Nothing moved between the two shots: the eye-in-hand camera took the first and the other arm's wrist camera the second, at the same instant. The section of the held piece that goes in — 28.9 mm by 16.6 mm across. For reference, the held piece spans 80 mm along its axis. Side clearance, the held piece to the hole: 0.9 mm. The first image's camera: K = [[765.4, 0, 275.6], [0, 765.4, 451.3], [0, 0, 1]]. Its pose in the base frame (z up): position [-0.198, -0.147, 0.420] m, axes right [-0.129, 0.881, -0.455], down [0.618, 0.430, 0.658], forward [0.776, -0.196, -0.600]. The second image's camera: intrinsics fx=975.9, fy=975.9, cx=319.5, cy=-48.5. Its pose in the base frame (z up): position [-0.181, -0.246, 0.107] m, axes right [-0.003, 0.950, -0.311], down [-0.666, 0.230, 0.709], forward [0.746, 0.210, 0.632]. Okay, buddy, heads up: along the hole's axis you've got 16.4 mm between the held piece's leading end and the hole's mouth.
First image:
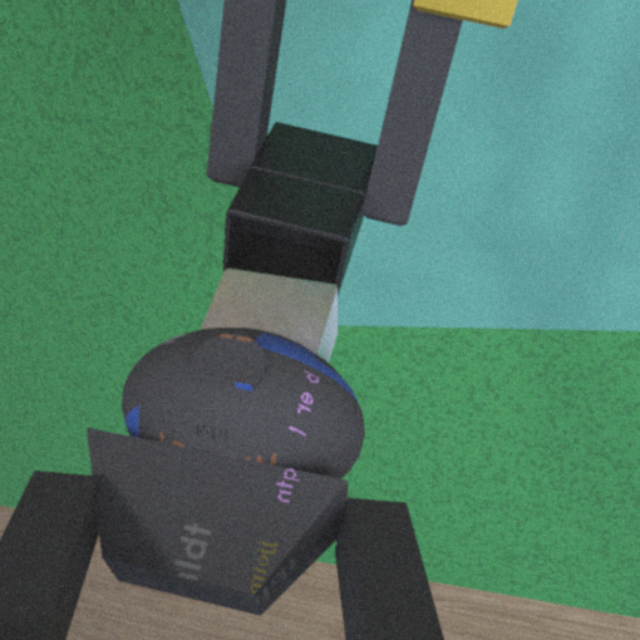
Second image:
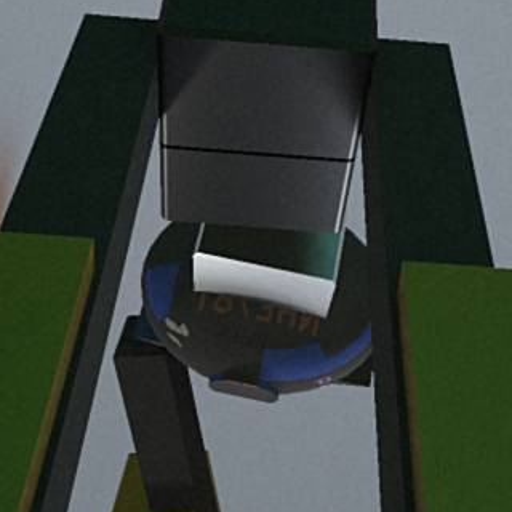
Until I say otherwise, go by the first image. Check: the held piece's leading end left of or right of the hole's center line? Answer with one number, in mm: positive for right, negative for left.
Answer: +4.3

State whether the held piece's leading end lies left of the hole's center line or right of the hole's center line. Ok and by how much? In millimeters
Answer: 4.3 mm right
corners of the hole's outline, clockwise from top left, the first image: (230, 214), (343, 242), (332, 297), (226, 271)
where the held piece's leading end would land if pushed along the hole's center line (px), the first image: (298, 261)

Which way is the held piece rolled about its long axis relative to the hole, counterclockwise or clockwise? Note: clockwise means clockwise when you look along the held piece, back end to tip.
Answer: counterclockwise

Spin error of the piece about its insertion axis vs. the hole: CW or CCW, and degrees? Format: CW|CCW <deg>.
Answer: CCW 8

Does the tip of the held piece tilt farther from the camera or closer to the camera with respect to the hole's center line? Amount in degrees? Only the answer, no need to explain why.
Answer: 10° closer

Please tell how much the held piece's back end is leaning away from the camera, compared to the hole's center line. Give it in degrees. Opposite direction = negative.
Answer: +10

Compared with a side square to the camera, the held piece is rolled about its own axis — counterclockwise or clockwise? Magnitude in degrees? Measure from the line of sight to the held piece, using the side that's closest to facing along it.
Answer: 17° counterclockwise
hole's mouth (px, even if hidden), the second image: (255, 179)

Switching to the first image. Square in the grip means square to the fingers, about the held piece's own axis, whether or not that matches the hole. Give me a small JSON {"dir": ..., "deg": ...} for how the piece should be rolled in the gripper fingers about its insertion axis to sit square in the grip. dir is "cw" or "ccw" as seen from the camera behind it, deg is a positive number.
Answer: {"dir": "cw", "deg": 10}
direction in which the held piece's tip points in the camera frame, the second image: [0.09, -0.61, -0.79]
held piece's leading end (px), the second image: (272, 229)
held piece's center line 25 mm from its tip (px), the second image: (267, 272)
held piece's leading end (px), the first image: (283, 298)
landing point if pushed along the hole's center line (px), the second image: (278, 181)
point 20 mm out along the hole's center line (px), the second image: (250, 236)
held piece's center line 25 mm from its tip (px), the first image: (256, 375)
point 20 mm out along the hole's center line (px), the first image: (263, 303)
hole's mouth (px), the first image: (282, 257)

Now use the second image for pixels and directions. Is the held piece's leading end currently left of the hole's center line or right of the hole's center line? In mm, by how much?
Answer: 4.4 mm right
